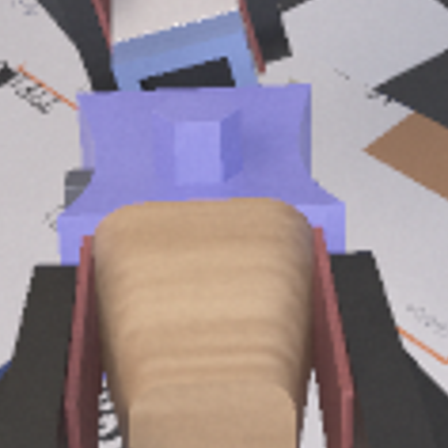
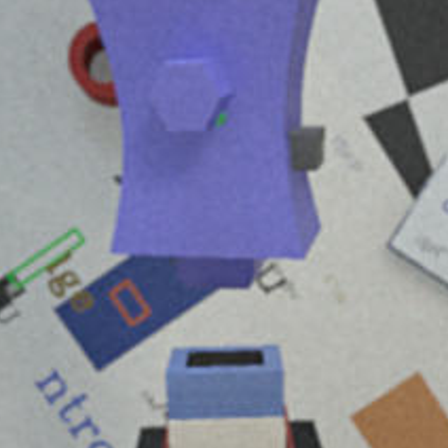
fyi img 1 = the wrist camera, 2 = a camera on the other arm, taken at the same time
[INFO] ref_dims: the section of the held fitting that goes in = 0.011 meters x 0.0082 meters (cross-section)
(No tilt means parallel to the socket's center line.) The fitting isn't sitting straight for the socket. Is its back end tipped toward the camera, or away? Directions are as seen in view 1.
Toward
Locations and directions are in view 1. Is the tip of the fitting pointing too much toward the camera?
No
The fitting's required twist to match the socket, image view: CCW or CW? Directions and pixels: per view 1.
CCW
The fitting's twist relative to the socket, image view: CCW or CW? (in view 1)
CW
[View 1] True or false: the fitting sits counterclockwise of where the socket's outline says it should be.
False.
